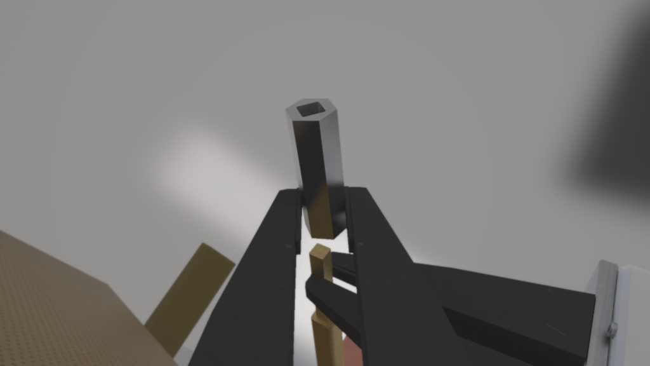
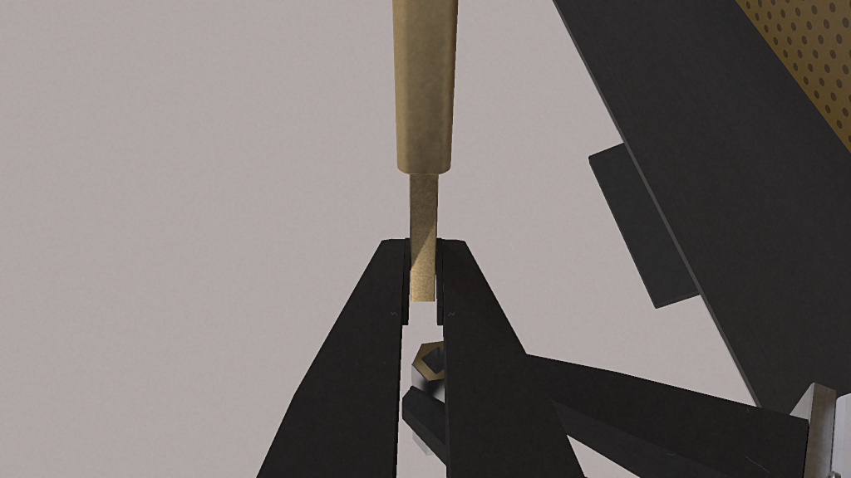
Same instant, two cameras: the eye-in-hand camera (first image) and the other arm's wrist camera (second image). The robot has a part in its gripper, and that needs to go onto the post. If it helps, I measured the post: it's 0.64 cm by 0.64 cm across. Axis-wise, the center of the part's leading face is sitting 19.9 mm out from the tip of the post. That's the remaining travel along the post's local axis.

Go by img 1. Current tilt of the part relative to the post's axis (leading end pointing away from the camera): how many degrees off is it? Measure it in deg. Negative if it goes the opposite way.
-1.5
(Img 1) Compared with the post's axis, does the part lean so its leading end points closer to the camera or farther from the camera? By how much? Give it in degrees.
Closer, 1.5°
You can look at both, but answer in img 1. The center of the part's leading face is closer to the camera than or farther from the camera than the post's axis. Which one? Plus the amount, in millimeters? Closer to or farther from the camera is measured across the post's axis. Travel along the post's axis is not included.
Closer, 7.3 mm
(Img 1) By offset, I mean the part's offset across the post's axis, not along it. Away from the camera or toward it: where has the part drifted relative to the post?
Toward it
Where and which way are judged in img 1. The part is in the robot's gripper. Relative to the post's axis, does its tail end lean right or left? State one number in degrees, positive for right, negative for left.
-2.3
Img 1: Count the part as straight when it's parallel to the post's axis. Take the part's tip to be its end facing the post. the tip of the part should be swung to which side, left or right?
left
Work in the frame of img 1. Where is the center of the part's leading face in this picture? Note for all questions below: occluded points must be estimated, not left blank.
(326, 226)
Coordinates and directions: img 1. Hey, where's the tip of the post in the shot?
(319, 250)
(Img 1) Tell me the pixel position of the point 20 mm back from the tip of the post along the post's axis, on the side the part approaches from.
(316, 212)
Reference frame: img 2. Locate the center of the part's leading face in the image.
(437, 360)
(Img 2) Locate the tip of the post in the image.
(422, 292)
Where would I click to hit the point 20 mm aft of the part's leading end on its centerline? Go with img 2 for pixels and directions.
(436, 397)
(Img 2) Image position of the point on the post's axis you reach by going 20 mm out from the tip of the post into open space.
(422, 340)
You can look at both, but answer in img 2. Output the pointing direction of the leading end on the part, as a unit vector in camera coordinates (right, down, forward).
[0.01, -0.73, -0.69]
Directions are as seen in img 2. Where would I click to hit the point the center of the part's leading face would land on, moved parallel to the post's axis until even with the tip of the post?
(439, 312)
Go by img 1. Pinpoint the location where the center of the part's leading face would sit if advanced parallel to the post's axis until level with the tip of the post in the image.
(329, 265)
